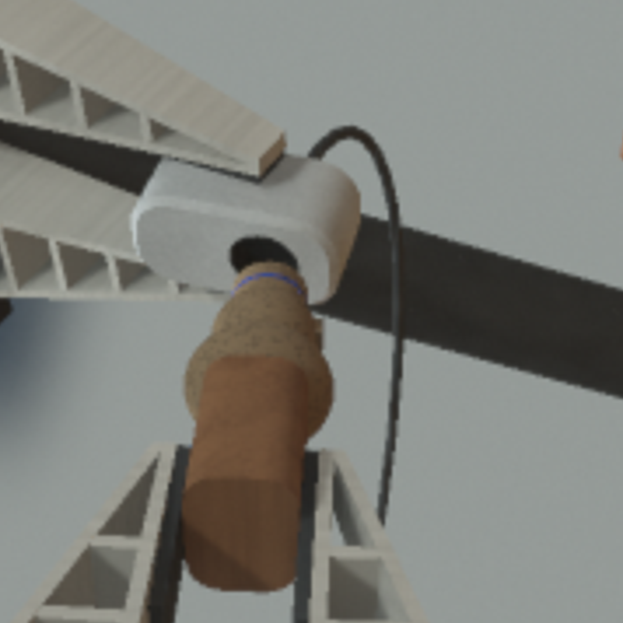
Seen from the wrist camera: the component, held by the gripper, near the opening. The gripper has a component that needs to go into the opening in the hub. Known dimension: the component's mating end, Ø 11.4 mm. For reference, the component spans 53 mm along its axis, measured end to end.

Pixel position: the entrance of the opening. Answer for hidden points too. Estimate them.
[263, 263]
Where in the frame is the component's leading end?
[270, 292]
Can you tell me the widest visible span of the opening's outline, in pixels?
73 px
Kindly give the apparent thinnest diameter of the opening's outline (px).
50 px
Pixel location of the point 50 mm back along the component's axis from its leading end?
[243, 521]
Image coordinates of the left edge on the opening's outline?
[230, 249]
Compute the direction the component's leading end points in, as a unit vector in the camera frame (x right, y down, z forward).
[0.03, -0.54, 0.84]
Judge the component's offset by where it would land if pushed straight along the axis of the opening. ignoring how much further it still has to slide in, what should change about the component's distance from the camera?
make it farther
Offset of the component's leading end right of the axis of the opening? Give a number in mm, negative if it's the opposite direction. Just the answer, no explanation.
2.7
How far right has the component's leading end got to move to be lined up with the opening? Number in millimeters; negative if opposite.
-2.7
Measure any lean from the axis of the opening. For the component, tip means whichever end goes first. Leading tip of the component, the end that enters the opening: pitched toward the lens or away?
Away
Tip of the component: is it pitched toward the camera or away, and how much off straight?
Away, 15°
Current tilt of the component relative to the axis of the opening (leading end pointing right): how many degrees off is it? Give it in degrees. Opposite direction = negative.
-8
